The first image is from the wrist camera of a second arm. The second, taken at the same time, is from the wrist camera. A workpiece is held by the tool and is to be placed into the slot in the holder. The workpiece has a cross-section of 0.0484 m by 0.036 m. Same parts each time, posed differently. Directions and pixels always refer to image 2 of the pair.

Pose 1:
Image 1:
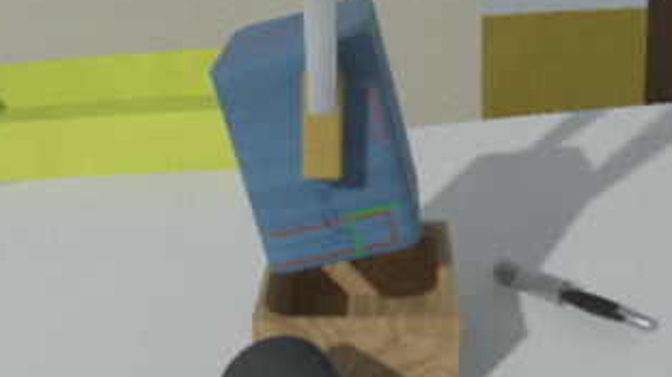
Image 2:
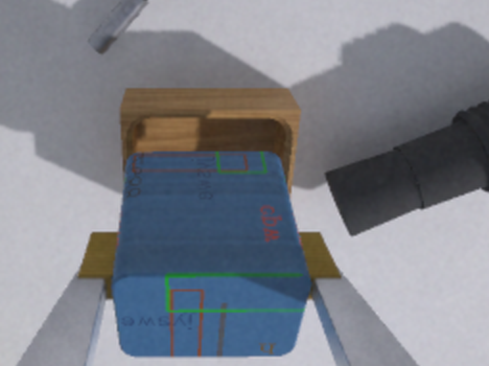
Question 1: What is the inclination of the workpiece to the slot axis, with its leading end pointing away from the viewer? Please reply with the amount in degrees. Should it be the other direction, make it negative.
-12

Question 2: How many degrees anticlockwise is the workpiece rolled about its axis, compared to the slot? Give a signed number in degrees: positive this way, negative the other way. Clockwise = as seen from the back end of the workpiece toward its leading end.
0

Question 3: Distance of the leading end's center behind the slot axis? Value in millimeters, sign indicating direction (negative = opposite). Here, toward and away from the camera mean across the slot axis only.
+2.1
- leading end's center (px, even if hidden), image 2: x=202, y=194
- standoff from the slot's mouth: 10.7 mm

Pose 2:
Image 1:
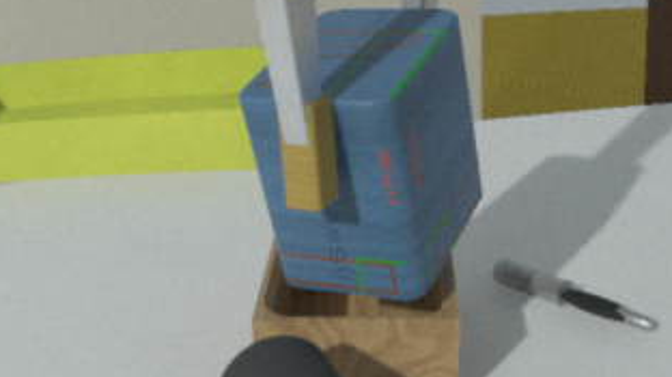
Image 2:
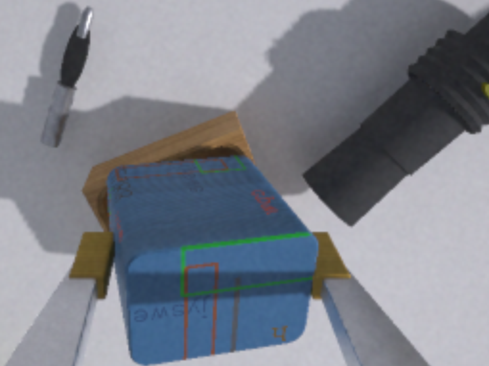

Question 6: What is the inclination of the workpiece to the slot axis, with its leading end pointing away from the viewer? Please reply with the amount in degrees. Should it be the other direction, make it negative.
-3

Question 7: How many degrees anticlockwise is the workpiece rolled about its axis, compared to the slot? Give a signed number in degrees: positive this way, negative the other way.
-23

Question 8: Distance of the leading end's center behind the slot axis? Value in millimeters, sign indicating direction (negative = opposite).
-7.3
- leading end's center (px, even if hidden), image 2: x=181, y=209
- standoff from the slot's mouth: 8.5 mm

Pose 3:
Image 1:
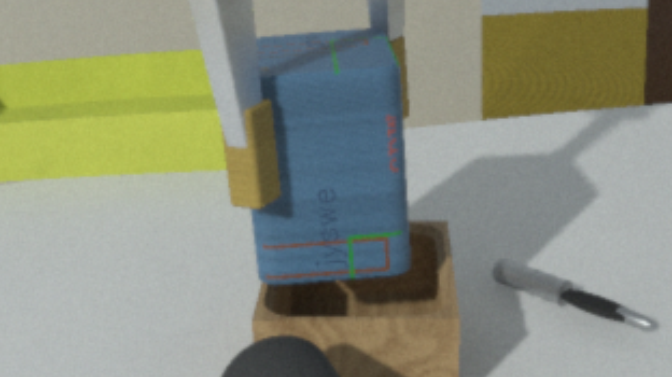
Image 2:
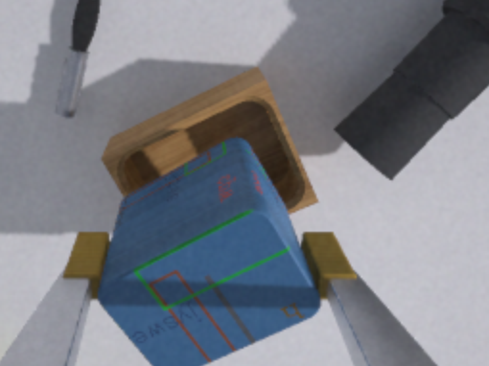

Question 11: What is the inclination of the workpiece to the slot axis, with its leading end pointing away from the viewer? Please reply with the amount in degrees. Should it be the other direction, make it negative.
-2

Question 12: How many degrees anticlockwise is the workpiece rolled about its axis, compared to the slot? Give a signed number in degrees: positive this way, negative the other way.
+5

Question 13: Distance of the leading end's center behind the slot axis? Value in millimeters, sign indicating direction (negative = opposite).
+8.7
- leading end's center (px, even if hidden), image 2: x=203, y=209
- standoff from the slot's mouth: 3.6 mm

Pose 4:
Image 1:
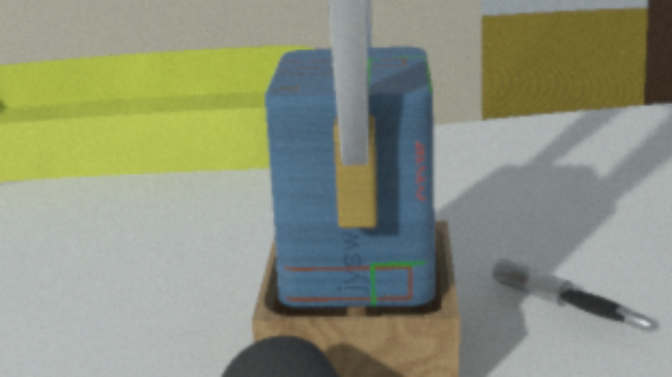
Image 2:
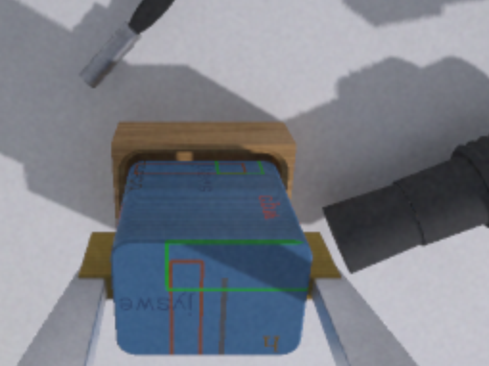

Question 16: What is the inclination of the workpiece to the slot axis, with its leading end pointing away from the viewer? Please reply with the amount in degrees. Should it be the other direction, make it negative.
0

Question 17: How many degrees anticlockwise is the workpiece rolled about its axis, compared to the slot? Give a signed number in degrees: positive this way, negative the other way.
0

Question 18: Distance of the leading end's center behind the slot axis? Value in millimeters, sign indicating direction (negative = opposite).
0.0
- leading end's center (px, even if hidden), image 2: x=202, y=209
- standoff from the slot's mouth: 0.4 mm
